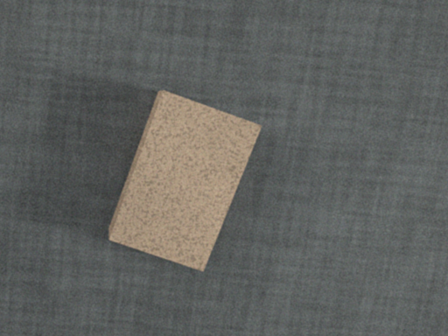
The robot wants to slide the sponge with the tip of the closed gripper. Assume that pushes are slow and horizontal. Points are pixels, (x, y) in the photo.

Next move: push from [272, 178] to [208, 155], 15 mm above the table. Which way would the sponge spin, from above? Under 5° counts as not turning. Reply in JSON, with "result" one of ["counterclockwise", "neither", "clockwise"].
{"result": "counterclockwise"}
